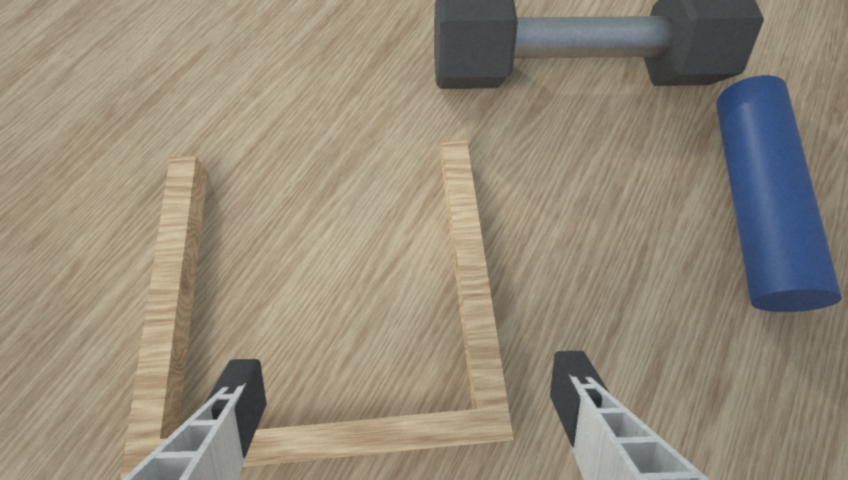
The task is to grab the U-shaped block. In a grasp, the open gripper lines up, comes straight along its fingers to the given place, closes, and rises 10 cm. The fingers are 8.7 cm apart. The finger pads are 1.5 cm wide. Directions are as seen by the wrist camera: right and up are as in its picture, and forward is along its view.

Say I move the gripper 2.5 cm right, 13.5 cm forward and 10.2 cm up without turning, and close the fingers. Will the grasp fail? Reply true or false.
false

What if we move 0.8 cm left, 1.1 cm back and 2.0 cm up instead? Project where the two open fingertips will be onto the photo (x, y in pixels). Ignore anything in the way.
(221, 321) and (534, 314)

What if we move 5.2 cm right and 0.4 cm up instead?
(436, 369) and (720, 361)

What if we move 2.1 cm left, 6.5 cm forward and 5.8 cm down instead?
(267, 468) and (465, 461)

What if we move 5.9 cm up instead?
(264, 185) and (551, 181)

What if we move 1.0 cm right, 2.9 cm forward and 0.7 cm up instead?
(317, 338) and (556, 332)
